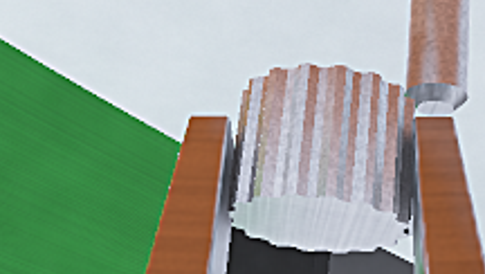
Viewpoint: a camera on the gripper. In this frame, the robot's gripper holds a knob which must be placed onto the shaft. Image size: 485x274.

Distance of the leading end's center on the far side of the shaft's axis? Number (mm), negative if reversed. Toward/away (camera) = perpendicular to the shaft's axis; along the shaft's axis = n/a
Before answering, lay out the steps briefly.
Leading end at [329, 104], shaft at [435, 108]
Gap along the axis ≈ 0.4 mm
Pushed straight on, it lands at [329, 101]
Its miss has a component of 1.1 px to the far side
Scale that way ≈ 3.65 px/mm
Offset = 1.1 / 3.65 = 0.3 mm
Final answer: 0.3

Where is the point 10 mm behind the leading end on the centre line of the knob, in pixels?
[321, 186]

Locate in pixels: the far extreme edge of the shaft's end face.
[433, 116]

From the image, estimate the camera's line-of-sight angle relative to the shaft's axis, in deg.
65

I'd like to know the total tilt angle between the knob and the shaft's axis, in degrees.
1
